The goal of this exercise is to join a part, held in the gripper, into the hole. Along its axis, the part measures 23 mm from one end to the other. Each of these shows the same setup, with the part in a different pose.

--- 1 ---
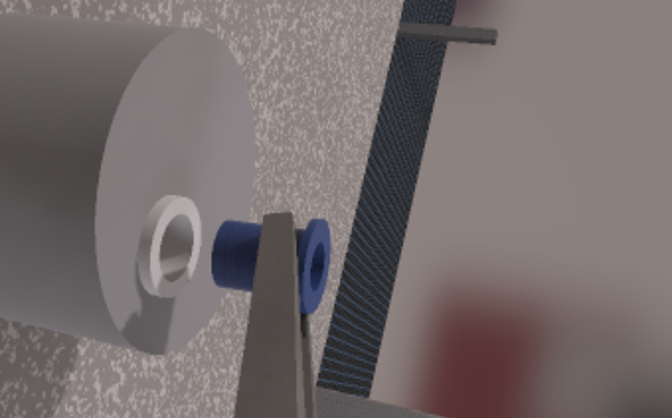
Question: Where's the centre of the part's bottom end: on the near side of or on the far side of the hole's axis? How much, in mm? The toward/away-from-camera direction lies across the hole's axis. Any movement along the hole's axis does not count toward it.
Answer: far side, 2 mm

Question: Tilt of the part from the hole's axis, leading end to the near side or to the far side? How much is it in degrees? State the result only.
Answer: near side, 1 deg
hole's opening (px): (177, 247)

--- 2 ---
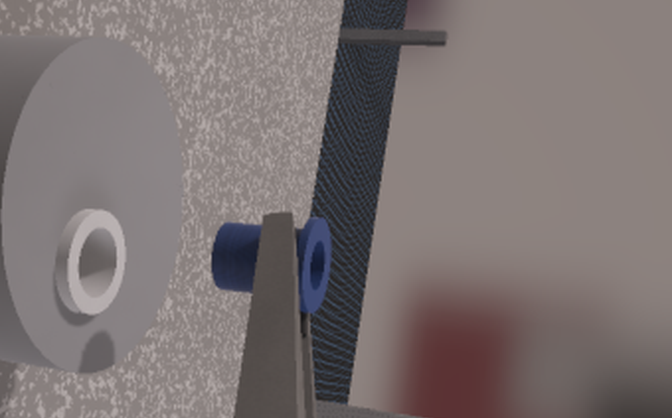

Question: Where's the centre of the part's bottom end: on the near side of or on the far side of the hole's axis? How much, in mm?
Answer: far side, 11 mm

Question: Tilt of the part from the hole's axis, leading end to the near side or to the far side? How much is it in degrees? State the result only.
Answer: far side, 2 deg
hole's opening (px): (98, 262)

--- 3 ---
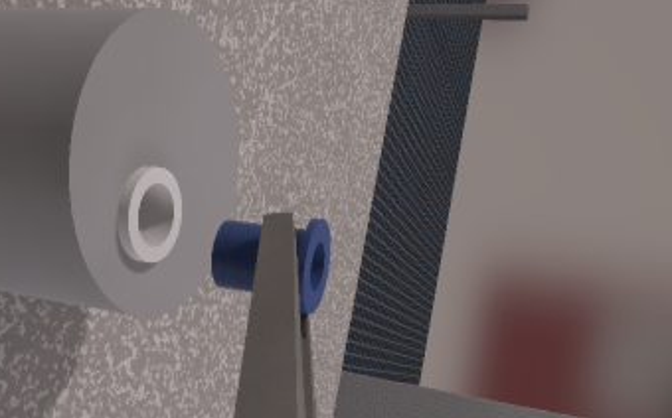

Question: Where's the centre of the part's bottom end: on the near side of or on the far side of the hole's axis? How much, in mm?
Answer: near side, 6 mm

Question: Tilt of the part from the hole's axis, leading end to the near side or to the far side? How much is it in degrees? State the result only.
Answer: near side, 5 deg
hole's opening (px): (156, 215)

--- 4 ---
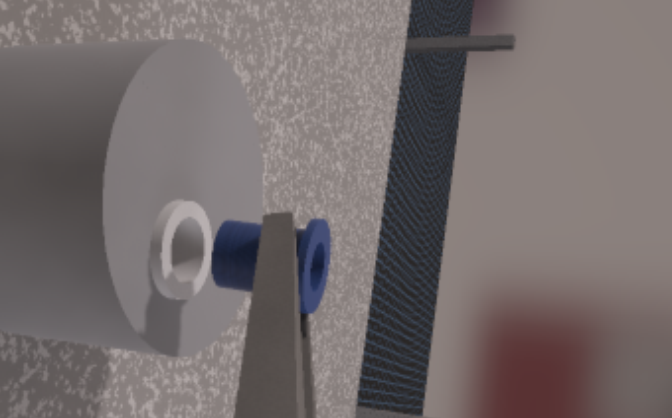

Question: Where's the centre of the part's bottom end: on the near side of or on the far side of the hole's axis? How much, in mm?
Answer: near side, 3 mm

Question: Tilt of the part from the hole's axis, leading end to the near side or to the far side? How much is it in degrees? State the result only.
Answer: near side, 5 deg
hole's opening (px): (188, 250)

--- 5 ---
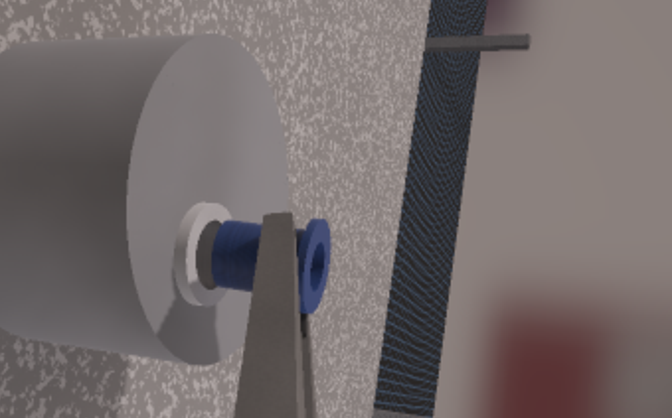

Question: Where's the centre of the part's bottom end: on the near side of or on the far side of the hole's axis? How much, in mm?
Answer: far side, 2 mm

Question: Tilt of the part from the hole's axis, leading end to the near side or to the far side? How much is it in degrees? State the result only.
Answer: near side, 6 deg
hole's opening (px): (213, 255)

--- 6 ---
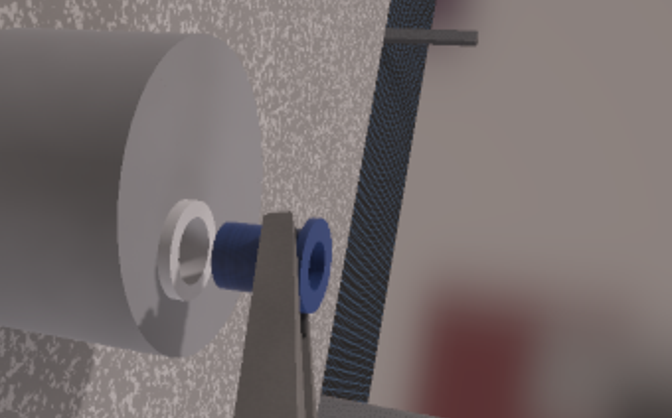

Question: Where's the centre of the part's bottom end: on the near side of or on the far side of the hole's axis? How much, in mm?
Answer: 0 mm

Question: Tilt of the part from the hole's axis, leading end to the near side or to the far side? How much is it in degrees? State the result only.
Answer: far side, 2 deg
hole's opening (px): (194, 251)

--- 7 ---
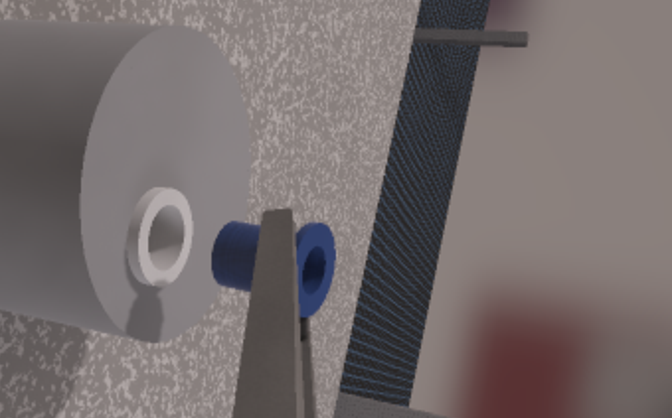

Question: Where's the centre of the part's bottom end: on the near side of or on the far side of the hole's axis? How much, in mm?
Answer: far side, 2 mm

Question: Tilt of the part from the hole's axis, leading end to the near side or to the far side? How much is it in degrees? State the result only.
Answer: far side, 6 deg
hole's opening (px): (167, 238)

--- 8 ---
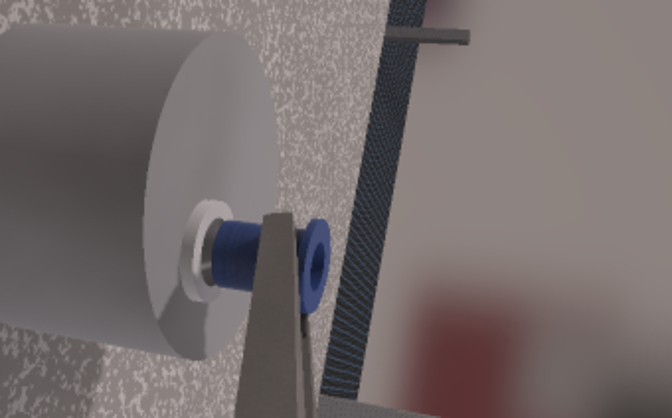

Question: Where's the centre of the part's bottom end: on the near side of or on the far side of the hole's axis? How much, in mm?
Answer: 0 mm

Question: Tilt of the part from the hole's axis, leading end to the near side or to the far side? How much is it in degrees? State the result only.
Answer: 0 deg
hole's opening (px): (215, 252)
